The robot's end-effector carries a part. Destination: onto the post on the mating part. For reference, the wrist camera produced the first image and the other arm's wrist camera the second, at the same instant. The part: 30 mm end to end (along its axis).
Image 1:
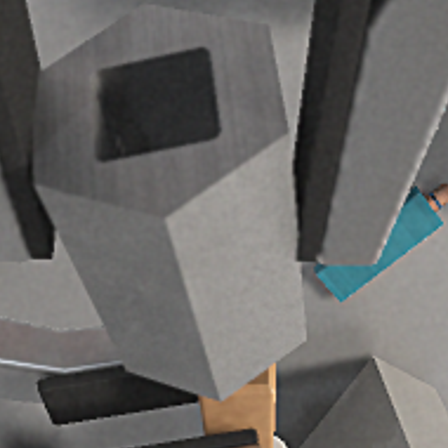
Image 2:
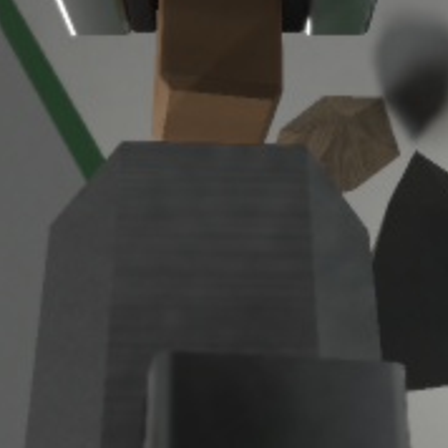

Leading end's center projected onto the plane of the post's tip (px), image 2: [213, 103]
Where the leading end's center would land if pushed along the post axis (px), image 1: [214, 360]
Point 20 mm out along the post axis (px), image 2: [210, 365]
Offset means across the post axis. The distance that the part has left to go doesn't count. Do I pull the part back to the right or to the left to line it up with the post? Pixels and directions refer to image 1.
right
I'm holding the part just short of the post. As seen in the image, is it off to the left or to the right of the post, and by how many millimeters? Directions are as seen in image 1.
To the left, 2.6 mm
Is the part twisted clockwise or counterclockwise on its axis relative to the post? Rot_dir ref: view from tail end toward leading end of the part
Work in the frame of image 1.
Counterclockwise
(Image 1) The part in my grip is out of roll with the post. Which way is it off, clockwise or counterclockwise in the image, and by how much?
Counterclockwise, by 7°.
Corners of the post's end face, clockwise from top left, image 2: [168, 88], [273, 99], [254, 153], [159, 144]
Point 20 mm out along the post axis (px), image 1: [231, 254]
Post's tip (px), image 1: [236, 356]
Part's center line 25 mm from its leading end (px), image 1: [165, 146]
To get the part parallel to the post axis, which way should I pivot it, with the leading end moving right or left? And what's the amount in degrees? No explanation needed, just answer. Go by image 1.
Left, 6°
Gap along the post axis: 10.4 mm
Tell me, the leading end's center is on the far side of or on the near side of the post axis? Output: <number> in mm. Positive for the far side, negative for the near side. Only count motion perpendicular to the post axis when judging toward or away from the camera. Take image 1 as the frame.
-0.3
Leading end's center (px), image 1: [210, 312]
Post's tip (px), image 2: [214, 123]
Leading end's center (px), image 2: [211, 224]
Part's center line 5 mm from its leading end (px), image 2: [211, 286]
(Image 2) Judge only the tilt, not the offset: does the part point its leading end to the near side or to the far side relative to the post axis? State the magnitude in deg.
Far side, 6°
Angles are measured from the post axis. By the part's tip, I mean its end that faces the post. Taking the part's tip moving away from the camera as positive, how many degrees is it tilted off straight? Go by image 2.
6°
